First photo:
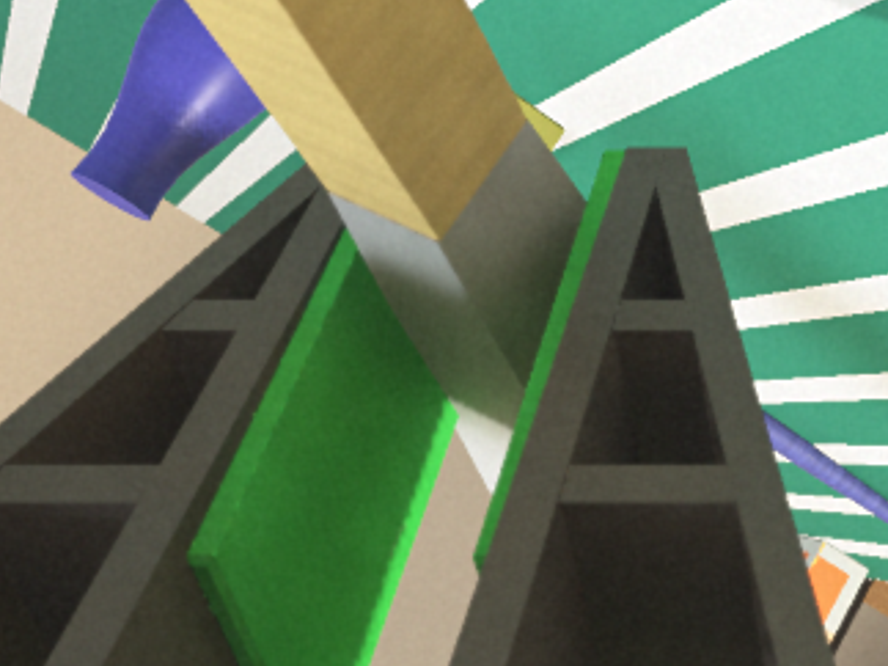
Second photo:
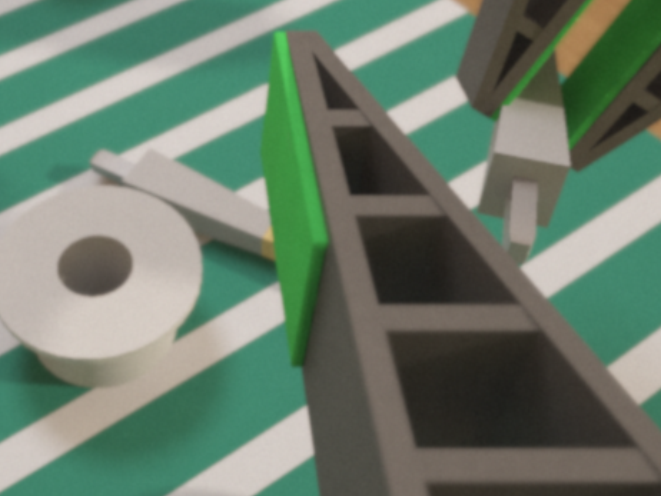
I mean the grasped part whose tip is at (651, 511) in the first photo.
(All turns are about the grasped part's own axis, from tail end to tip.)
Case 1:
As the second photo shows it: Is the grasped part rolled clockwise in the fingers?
No
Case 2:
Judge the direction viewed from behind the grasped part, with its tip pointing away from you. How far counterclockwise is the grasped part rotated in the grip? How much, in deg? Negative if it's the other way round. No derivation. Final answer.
-26
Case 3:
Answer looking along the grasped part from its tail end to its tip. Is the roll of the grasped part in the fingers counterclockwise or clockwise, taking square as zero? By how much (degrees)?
26 deg clockwise
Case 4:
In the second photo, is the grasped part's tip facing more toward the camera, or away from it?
Toward
